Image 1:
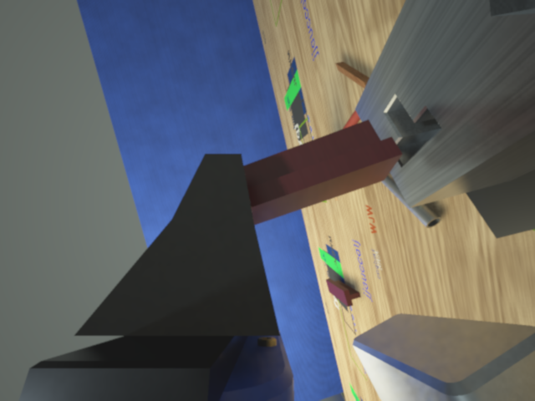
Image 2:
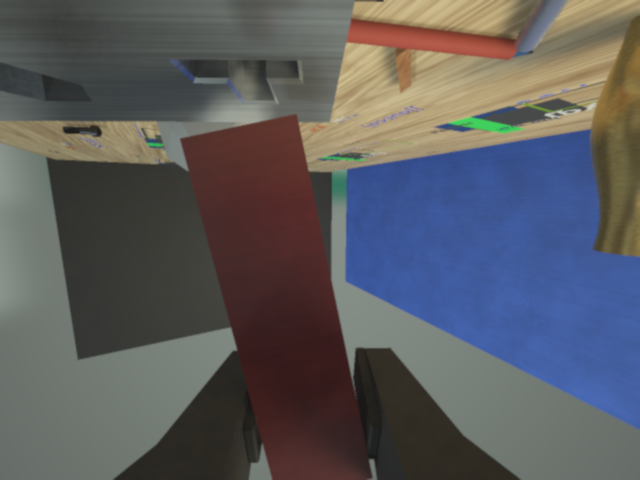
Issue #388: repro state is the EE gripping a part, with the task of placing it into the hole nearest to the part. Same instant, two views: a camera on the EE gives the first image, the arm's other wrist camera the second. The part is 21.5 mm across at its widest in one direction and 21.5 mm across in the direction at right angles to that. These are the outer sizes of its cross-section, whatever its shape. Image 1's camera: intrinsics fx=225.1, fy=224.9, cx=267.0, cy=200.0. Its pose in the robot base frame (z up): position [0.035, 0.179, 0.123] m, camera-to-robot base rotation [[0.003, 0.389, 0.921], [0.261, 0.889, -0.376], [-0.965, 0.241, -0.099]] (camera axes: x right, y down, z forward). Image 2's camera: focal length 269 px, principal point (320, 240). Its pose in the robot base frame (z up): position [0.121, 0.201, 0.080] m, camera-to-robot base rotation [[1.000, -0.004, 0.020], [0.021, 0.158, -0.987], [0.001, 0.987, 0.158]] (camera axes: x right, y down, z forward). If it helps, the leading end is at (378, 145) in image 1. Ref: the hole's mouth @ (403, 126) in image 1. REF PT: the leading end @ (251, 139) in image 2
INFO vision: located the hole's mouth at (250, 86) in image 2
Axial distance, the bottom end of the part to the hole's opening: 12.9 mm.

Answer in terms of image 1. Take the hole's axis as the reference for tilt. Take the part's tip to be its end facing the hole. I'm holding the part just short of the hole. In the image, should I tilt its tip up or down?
Down
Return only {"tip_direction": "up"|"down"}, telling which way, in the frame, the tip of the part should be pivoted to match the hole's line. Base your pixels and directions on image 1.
{"tip_direction": "down"}
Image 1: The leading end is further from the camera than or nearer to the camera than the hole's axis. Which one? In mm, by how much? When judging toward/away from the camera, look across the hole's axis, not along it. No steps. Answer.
2.0 mm nearer
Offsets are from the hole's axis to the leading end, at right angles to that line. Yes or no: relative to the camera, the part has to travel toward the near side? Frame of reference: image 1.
No
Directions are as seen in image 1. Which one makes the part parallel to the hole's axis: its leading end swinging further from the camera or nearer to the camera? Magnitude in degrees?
10 degrees further
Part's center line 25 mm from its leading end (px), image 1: (317, 168)
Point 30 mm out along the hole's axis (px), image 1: (333, 142)
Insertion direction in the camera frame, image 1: [0.97, -0.24, 0.10]
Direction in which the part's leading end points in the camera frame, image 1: [0.94, -0.33, -0.08]
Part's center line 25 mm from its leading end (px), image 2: (277, 250)
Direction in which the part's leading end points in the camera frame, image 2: [-0.20, -0.97, -0.14]
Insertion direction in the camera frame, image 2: [0.00, -0.99, -0.16]
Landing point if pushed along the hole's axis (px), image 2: (249, 75)
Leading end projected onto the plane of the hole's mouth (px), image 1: (408, 138)
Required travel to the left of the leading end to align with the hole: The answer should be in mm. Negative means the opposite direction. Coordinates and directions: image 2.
-0.2
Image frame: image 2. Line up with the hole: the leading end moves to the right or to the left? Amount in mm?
0.2 mm right
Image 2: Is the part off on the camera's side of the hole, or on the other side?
the camera's side
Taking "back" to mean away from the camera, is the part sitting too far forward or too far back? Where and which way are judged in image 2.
too far forward
